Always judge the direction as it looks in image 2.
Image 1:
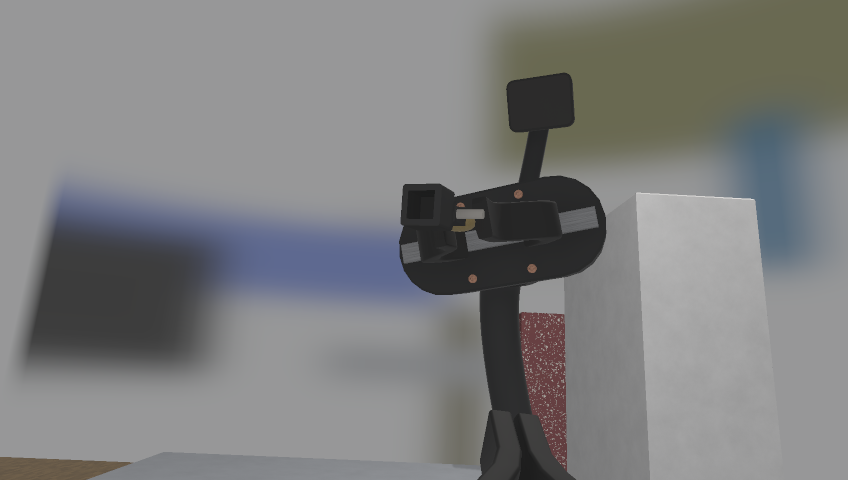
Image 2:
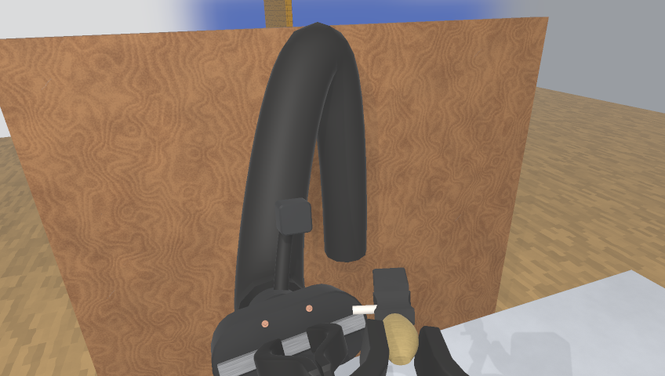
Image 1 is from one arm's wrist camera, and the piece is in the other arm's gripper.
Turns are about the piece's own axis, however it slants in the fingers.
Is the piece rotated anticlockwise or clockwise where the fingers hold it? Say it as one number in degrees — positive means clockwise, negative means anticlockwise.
-12.7
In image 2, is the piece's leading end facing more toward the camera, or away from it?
Away
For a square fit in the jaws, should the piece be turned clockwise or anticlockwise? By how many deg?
Clockwise, 12.7°
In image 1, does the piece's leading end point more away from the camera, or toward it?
Toward
